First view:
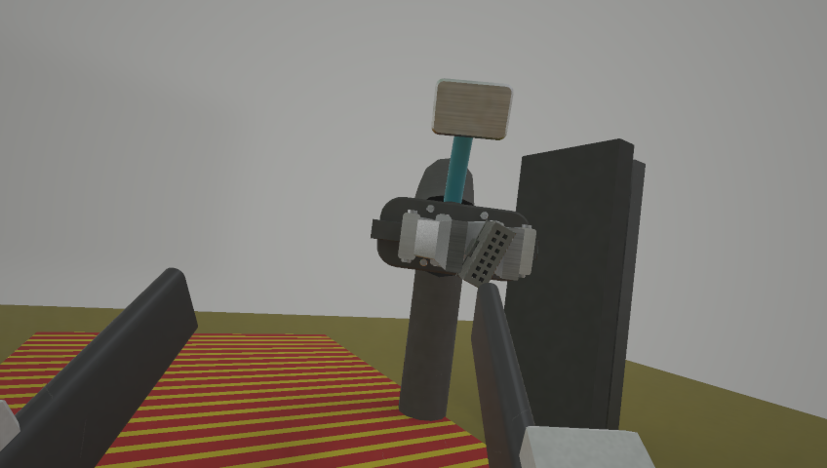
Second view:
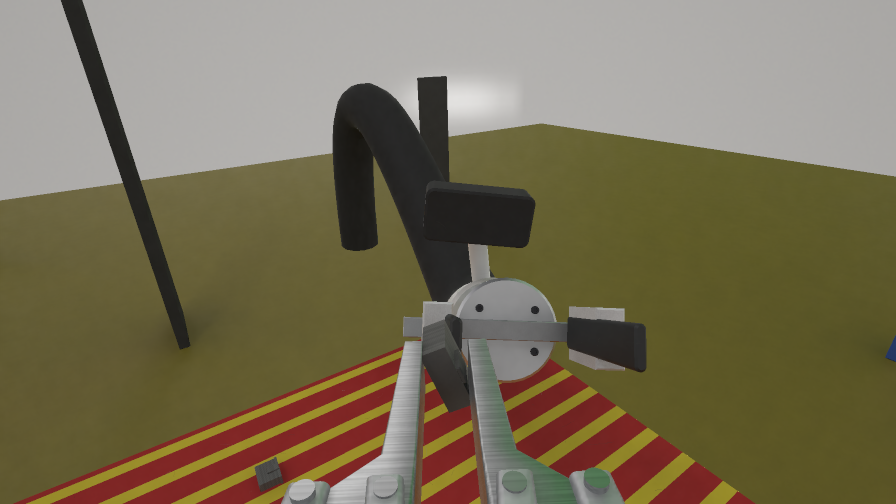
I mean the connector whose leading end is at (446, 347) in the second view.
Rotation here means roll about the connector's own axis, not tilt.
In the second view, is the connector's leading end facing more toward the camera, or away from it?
Away

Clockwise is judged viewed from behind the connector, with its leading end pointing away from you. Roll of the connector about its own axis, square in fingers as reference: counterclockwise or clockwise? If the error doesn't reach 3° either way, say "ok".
Counterclockwise

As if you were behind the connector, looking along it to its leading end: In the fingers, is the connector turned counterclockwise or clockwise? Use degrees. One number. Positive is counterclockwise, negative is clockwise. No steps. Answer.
21.4

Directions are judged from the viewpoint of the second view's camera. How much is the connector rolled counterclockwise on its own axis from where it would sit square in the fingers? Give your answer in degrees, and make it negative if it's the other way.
21.4
